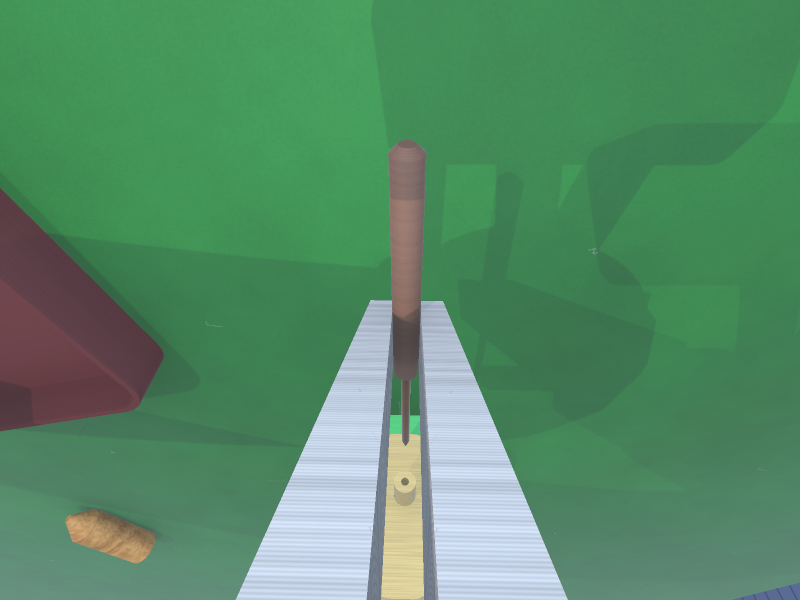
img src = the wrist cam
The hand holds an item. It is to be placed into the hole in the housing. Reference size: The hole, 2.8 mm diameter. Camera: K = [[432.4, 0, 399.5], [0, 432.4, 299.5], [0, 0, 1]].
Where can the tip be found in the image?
(405, 445)

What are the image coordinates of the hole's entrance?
(405, 481)

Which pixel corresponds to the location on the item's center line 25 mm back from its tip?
(405, 400)

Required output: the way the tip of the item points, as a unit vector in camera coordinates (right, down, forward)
[0.01, 0.73, 0.68]

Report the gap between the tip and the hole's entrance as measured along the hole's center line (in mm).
21

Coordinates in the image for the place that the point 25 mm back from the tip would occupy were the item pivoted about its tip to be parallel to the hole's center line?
(406, 402)

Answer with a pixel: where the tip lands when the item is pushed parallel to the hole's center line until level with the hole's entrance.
(405, 474)

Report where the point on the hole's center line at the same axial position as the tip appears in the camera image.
(405, 453)

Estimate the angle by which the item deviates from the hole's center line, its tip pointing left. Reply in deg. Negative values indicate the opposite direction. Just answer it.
0

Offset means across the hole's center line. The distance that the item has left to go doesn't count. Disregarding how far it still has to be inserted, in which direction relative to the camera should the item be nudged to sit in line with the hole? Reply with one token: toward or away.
toward

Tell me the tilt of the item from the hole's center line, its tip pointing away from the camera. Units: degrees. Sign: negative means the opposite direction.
-1

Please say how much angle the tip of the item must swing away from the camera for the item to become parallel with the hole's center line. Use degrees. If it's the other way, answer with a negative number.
1
